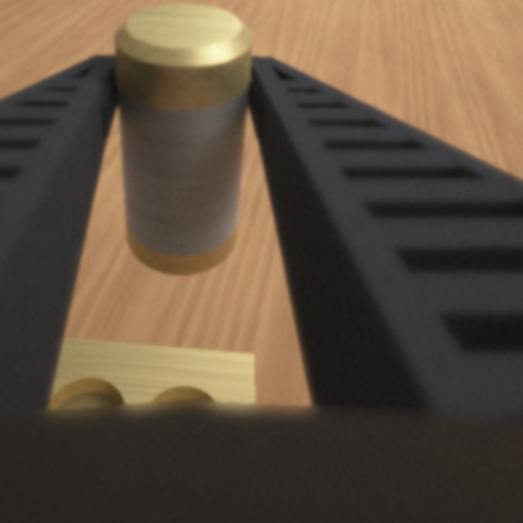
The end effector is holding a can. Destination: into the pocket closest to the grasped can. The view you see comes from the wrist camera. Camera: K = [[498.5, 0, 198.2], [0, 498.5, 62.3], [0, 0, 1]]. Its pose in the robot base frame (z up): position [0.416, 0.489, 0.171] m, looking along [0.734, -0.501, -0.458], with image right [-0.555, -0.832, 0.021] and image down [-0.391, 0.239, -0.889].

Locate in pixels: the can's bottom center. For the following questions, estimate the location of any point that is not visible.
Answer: [182, 236]
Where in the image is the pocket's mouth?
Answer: [183, 431]
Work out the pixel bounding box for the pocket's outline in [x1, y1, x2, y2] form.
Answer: [138, 385, 227, 485]
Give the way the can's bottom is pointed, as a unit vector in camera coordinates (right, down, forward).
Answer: [-0.02, 0.89, 0.46]
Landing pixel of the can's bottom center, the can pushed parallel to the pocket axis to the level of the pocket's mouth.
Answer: [180, 433]
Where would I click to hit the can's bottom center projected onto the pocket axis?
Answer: [185, 234]
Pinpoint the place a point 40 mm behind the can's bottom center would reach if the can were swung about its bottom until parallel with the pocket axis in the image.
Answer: [183, 66]
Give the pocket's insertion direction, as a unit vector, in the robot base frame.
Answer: [0.00, 0.00, -1.00]
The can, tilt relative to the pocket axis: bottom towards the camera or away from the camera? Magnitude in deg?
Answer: Towards, 0.1°
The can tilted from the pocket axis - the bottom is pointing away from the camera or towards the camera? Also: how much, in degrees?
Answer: Towards, 0.1°
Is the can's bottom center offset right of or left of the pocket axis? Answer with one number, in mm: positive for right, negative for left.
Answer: -0.8
